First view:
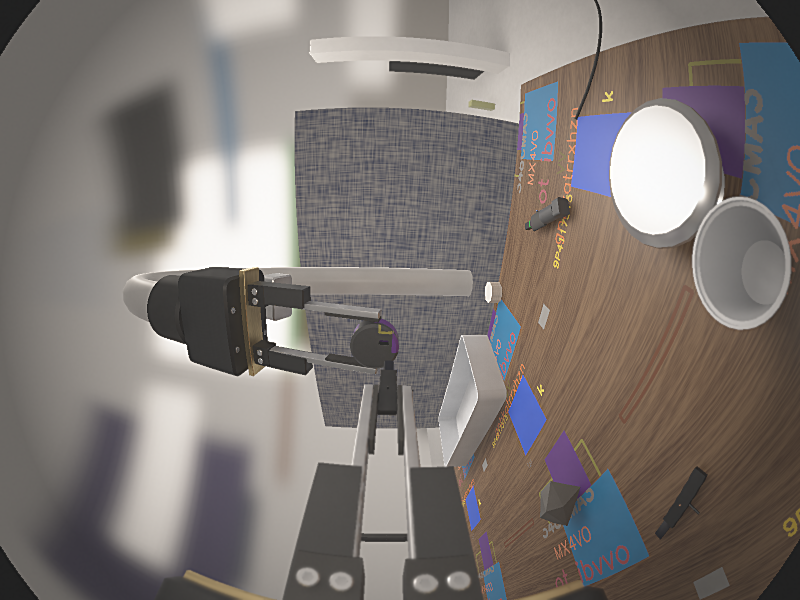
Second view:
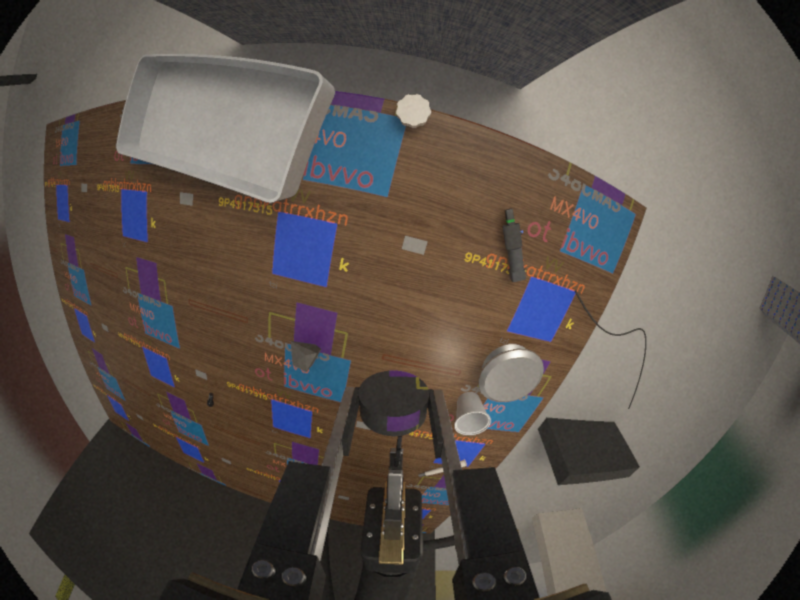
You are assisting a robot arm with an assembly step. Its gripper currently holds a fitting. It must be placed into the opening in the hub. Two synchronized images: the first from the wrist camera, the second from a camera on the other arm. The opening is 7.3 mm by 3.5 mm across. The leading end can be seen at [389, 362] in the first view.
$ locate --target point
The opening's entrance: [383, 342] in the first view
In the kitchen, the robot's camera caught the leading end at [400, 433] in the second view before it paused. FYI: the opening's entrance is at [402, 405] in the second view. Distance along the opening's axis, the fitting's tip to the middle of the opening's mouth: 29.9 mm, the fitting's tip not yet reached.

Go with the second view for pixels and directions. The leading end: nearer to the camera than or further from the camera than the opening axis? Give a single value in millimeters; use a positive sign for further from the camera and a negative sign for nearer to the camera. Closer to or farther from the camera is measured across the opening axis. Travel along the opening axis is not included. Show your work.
The second view: leading end at [400, 433], opening at [402, 405]
The first view: leading end at [389, 362], opening at [383, 342]
Let g be the gap along the axis, d the offset away from the second view's camera, and s the offset to the right in the second view
s ≈ -0.1 mm
In the second view it looks 18.4 mm out along the axis: 0.72 g - 0.7 d = 18.4
In the first view it looks 4.4 mm across the axis (right is positive): 1.0 d - 0.08 s = 4.4
Solving: g = 29.8 mm, d = 4.4 mm
Final answer: 4.4
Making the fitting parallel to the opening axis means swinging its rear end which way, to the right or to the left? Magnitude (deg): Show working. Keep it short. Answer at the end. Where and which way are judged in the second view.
Leading end at [400, 433]
30 mm back along its center line: [397, 460]
If it were straight, that would be at [398, 460]
The difference has a component of 1.7 px to the left
At about 1.44 px/mm, that's 1.7 / 1.44 = 1.2 mm
Its rear end leans asin(1.2 / 30) = 2° that way, so its leading end points to the right
Final answer: right, 2°
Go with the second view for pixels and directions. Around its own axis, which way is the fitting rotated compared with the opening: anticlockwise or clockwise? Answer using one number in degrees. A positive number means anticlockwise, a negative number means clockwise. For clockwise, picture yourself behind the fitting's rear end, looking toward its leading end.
2
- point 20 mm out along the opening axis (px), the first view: [382, 354]
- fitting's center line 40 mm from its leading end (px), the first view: [387, 401]
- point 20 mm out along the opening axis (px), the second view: [400, 428]
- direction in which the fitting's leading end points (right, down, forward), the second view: [0.07, -0.91, -0.40]
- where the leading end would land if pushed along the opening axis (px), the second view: [402, 400]
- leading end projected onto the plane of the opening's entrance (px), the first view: [389, 343]
